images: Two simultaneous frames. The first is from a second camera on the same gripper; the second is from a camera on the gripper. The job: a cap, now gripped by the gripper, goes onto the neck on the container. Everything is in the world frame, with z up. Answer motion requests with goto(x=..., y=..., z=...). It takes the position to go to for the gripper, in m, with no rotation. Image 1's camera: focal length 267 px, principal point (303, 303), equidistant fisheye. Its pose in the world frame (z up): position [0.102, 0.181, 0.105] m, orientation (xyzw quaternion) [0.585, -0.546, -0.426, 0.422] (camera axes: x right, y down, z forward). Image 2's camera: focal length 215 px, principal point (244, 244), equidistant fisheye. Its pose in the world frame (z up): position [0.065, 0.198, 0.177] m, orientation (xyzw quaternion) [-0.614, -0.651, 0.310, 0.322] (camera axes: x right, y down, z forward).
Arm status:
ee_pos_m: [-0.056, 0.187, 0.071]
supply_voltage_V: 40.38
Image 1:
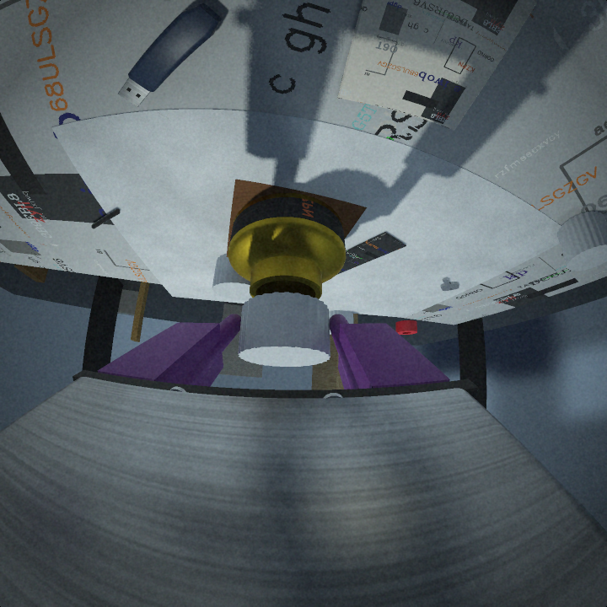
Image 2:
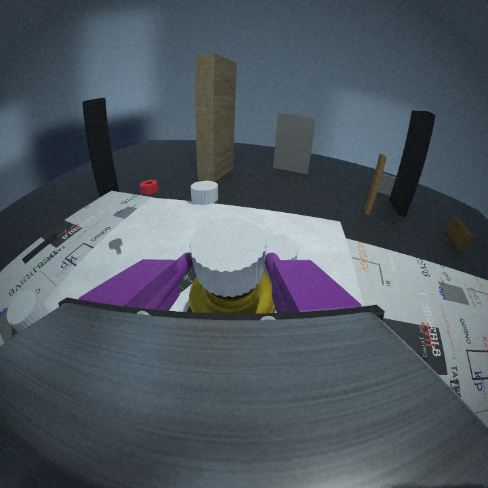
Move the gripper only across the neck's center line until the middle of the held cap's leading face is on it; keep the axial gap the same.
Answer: goto(x=-0.056, y=0.187, z=0.071)
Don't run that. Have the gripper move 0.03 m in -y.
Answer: goto(x=-0.056, y=0.157, z=0.071)
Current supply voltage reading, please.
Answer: 40.38 V
